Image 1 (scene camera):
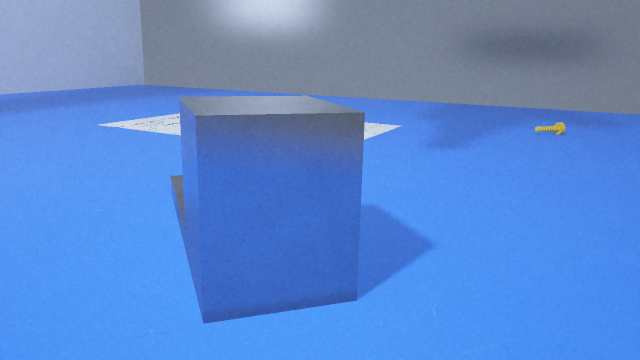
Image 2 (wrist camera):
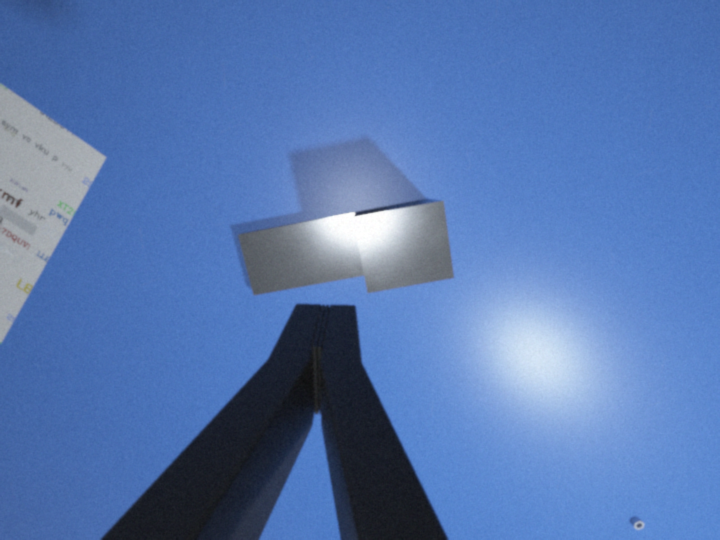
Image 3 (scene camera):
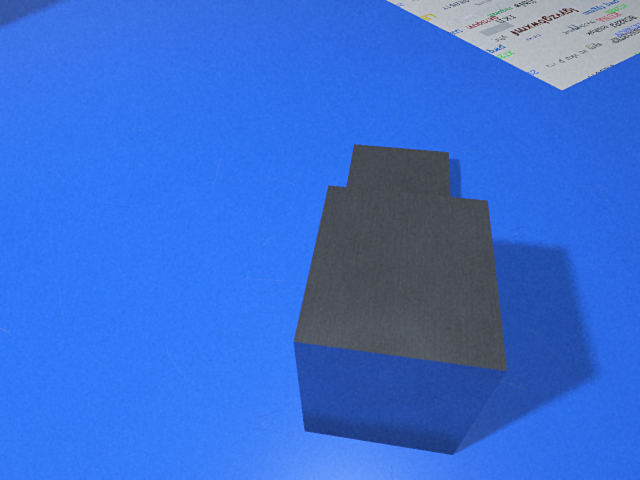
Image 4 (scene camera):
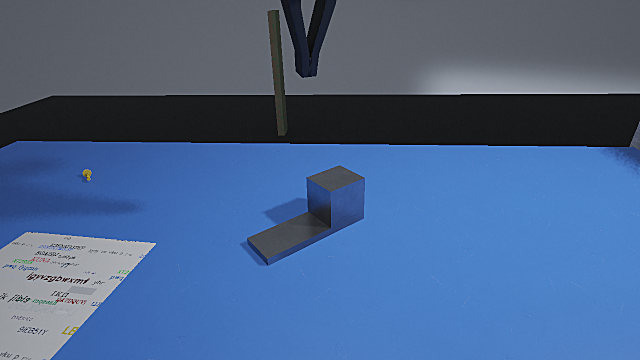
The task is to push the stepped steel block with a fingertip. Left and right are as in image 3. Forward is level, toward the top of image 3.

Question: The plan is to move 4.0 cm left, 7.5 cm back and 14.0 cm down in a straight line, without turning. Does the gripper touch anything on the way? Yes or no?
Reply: No
